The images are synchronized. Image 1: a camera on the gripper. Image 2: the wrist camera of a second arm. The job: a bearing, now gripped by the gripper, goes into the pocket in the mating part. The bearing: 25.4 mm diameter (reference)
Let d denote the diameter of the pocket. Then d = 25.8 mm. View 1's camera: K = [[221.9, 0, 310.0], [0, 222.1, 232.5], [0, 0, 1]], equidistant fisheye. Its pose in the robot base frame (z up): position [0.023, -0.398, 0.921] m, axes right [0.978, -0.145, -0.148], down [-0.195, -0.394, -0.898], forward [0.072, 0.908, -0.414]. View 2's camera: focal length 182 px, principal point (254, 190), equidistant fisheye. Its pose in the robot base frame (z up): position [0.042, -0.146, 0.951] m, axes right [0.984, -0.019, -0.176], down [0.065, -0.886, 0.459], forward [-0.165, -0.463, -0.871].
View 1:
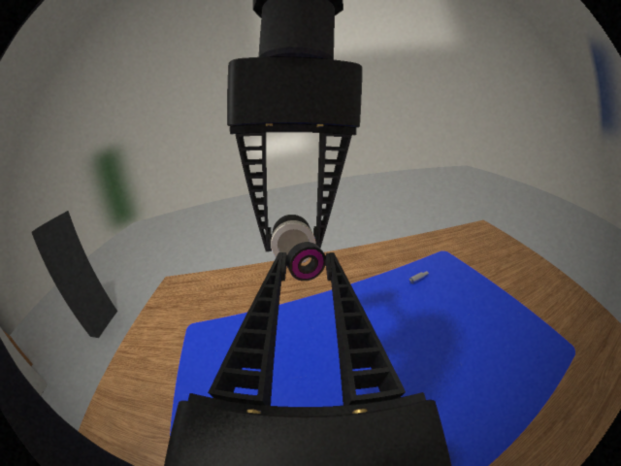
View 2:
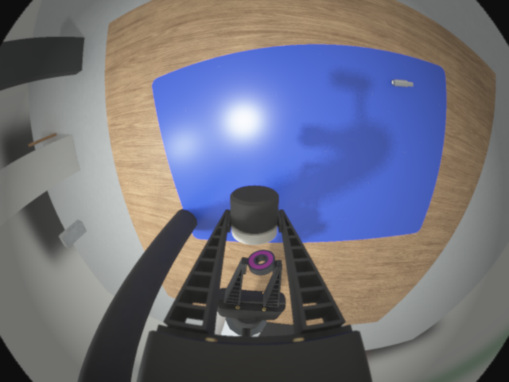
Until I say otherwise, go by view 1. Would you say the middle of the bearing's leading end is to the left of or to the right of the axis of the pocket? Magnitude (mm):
right, 6 mm

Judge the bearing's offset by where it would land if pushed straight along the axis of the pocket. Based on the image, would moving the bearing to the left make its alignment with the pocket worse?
No

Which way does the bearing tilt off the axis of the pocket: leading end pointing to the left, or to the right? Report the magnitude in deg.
left, 11.7°

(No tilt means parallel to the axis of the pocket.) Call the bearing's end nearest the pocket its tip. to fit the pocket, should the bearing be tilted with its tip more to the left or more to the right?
right

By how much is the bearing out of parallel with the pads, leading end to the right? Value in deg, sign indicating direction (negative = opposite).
-19.0

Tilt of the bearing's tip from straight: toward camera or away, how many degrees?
Toward, 6.3°

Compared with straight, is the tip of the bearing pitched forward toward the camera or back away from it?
The tip is pitched forward toward the camera.

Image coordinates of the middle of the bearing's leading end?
(304, 259)

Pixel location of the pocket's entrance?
(293, 244)

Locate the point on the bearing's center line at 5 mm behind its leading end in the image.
(306, 262)

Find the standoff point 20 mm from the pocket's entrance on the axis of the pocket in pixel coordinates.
(295, 254)

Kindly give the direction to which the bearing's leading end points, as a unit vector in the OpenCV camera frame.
[-0.34, -0.35, 0.87]

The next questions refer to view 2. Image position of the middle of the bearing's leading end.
(260, 259)

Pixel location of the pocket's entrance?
(254, 231)

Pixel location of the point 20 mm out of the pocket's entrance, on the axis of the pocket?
(254, 250)

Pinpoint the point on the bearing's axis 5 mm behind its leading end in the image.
(261, 263)

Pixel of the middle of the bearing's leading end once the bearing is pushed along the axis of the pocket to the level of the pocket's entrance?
(261, 232)

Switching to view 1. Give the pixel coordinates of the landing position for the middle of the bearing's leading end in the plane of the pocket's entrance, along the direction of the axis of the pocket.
(300, 243)
